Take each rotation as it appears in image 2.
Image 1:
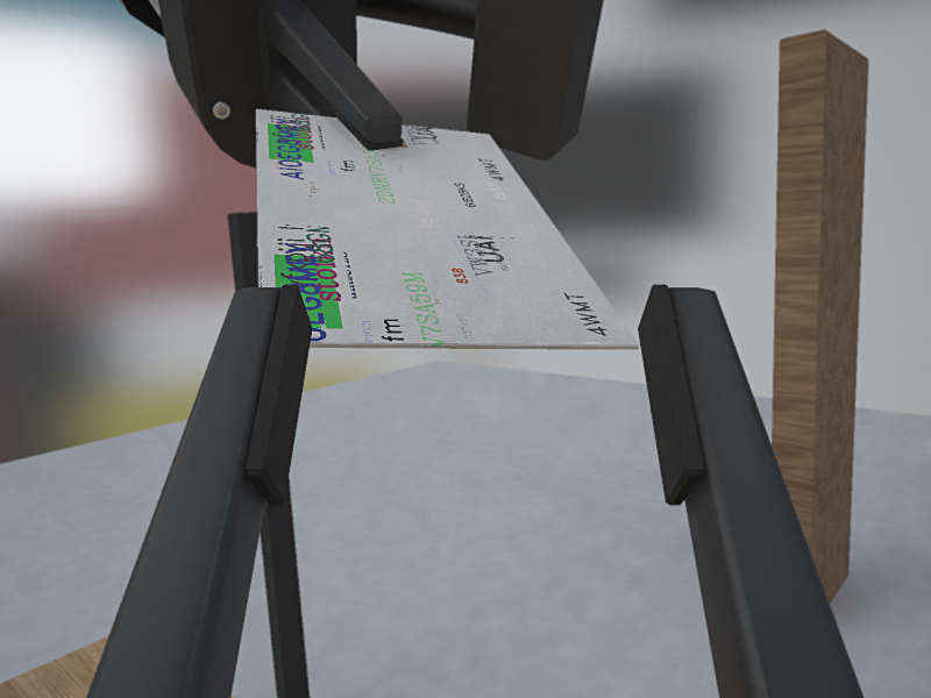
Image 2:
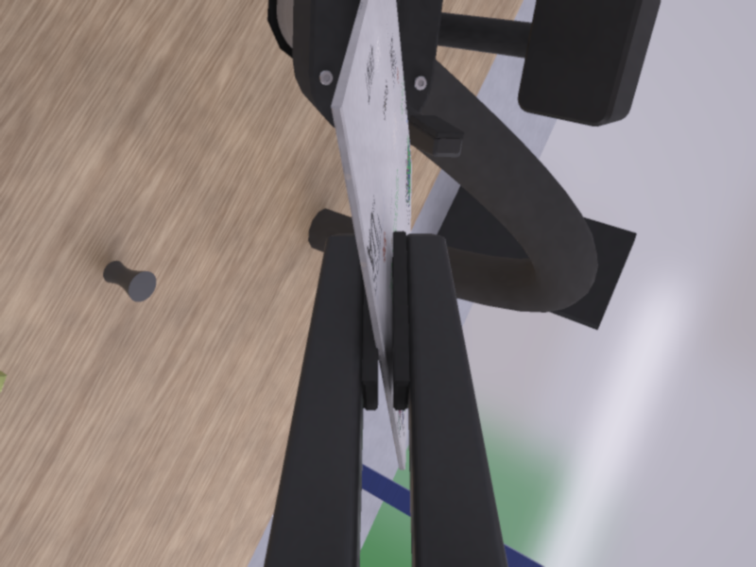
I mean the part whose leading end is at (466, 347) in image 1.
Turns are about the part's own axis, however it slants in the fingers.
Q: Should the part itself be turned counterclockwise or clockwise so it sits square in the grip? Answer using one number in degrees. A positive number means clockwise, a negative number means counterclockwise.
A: 7

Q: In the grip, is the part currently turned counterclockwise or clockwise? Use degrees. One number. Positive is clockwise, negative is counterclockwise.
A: -7
